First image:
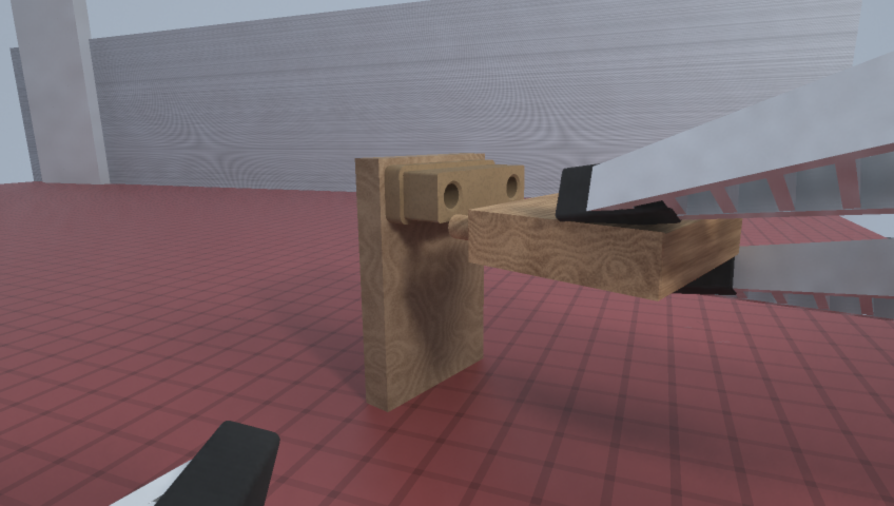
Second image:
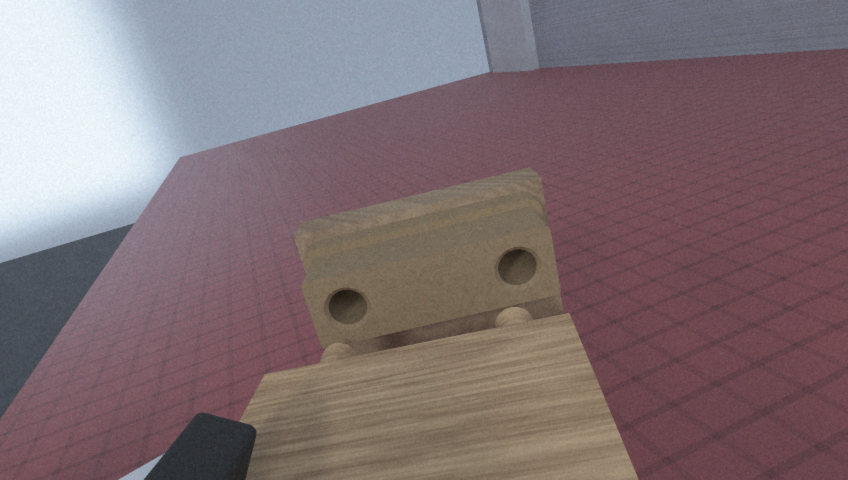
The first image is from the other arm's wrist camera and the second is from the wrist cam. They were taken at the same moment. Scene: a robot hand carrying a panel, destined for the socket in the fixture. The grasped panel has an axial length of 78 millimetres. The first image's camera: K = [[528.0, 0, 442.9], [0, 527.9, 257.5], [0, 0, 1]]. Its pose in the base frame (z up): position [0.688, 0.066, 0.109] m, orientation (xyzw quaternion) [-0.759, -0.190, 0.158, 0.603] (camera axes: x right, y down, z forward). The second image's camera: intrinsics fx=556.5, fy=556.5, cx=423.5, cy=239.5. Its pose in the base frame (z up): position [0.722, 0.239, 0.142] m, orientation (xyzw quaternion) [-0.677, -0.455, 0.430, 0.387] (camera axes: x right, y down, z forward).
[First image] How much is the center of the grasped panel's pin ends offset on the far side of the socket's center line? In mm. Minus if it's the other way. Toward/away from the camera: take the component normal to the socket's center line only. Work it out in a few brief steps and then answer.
The first image: tip at (491, 218), socket at (485, 191)
The second image: tip at (425, 340), socket at (432, 289)
Let g be the gap along the axis, d the offset away from the first image's camera, and s the offset downward in the first image
s ≈ 10.1 mm
In the first image it looks 3.2 mm out along the axis: 0.83 g + 0.56 d - 0.02 s = 3.2
In the second image it looks -3.1 mm across the axis (right is positive): 1.0 d - 0.05 s = -3.1
Solving: g = 5.8 mm, d = -2.6 mm
So: -2.6

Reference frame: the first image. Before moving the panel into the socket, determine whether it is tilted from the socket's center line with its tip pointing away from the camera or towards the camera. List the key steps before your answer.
If it were straight, the panel would be seen about 57° from end-on
It's seen about 52° from end-on
Its tail end leans 57 - 52 = 5° towards the camera, so its tip points away from the camera
So: away

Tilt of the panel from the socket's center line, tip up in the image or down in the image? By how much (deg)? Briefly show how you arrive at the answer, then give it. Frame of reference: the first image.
Tip at (491, 218)
50 mm back along its center line: (614, 233)
If it were straight, that would be at (620, 231)
The difference has a component of 2.2 px down in the image
At about 3.13 px/mm, that's 2.2 / 3.13 = 0.7 mm
Its tail end leans asin(0.7 / 50) = 1° that way, so its tip points up in the image
So: up, 1°

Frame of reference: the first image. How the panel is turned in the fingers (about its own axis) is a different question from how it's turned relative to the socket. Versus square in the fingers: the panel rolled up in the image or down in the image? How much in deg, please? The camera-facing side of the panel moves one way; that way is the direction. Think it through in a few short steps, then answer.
Across its tip, its midline runs from (491, 207) to (492, 228)
Square in the fingers, that would run from (495, 208) to (488, 228)
So it's rolled about 30° down in the image
So: down, 30°

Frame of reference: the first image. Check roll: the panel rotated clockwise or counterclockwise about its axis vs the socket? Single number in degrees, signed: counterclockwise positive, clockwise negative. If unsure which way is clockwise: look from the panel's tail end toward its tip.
1
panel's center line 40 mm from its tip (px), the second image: (414, 467)
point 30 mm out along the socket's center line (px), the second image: (441, 356)
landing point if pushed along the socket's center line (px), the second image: (424, 328)
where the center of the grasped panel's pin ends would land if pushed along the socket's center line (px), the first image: (479, 217)

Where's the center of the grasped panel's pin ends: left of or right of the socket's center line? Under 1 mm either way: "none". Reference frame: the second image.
left

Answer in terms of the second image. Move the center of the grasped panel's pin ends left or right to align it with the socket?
right
